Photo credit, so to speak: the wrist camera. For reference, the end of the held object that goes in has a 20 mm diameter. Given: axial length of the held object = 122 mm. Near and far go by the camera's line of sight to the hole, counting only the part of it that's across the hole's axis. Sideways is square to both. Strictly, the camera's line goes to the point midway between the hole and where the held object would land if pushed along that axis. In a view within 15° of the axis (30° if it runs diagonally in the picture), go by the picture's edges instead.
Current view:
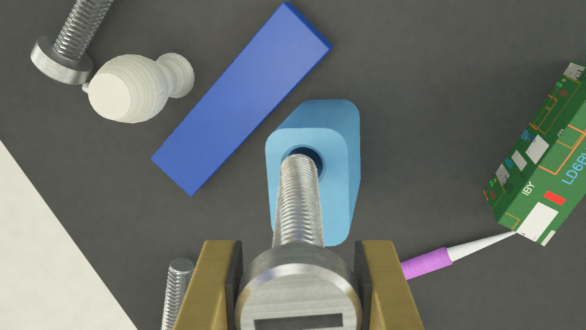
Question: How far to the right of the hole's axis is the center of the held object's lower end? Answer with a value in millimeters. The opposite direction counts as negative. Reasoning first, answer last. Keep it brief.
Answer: Tip at (298, 170), hole at (303, 166)
Gap along the axis ≈ 5.5 mm
Pushed straight in, it lands at (300, 167)
Its miss has a component of 2.0 px to the left
Scale that way ≈ 1.84 px/mm
Offset = 2.0 / 1.84 = 1.1 mm
Final answer: -1.1

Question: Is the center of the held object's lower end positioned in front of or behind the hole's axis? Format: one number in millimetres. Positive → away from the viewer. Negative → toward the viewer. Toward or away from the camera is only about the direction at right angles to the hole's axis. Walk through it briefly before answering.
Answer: Tip at (298, 170), hole at (303, 166)
Gap along the axis ≈ 5.5 mm
Pushed straight in, it lands at (300, 167)
Its miss has a component of 1.9 px away from the viewer
Scale that way ≈ 1.7 px/mm
Offset = 1.9 / 1.7 = 1.1 mm
Final answer: 1.1

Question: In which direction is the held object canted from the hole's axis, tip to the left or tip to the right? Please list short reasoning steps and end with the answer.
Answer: Tip at (298, 170)
50 mm back along its center line: (298, 212)
If it were straight, that would be at (275, 208)
The difference has a component of 21.8 px to the right
At about 2.3 px/mm, that's 21.8 / 2.3 = 9.5 mm
Its back end leans asin(9.5 / 50) = 11° that way, so its tip points to the left
Final answer: left
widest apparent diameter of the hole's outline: 39 px
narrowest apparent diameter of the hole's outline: 36 px
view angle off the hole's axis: 22 deg
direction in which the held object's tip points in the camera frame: [0.00, -0.36, 0.93]
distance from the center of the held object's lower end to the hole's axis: 1.5 mm
